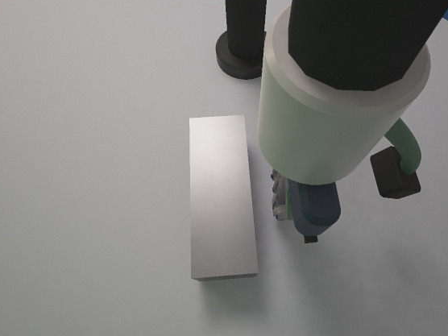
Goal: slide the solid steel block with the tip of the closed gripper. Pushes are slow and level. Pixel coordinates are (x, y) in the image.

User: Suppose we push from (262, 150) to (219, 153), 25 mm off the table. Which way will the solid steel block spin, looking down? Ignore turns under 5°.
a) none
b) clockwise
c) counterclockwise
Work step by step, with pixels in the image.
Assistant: In the image, it goes mostly left.
The center of mass is at (222, 196).
The push's line passes above the center of mass.
Pushing left, above the center of mass, turns it counterclockwise.
Answer: c
